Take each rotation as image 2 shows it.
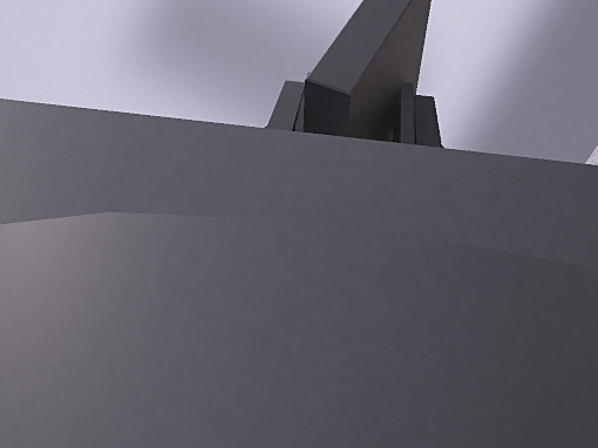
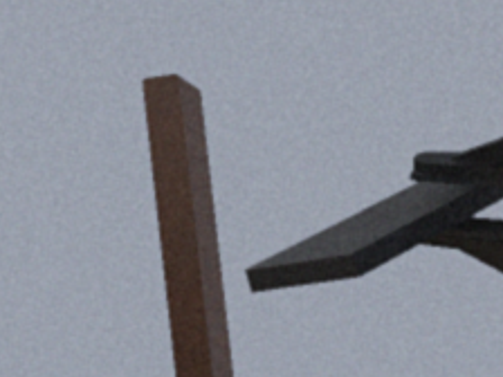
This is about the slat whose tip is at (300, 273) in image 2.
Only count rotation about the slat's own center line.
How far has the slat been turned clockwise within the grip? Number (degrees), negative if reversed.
-18.6
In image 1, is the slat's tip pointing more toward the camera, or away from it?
away
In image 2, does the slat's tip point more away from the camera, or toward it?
toward
